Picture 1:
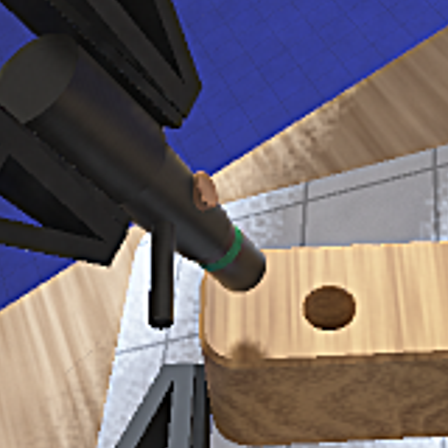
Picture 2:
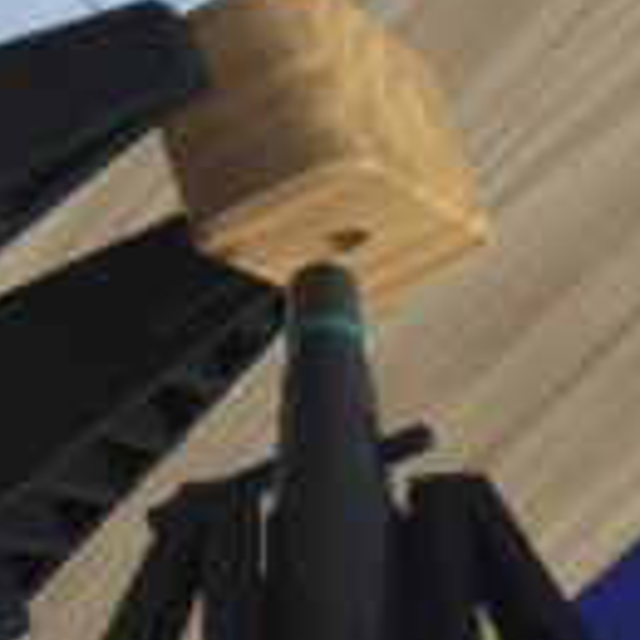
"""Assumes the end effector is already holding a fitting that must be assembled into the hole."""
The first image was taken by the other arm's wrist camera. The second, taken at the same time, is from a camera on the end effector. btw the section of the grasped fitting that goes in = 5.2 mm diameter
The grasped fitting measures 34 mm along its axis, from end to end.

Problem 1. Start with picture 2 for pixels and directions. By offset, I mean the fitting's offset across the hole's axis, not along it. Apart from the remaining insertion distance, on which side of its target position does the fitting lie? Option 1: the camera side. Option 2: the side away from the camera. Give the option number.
1

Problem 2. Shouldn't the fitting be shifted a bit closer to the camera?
No

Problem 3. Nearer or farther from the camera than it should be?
nearer

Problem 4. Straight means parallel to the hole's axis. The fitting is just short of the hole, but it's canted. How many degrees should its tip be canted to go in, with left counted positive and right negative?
+12°

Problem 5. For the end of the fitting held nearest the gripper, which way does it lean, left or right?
left

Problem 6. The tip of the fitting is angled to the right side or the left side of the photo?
It is angled to the right side.

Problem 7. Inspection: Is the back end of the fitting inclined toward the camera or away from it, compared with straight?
The back end is inclined 25° toward the camera.

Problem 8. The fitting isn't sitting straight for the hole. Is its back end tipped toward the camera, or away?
Toward

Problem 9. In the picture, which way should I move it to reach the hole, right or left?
right

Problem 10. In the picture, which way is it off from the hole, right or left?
left

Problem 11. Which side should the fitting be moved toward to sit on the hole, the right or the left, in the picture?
right
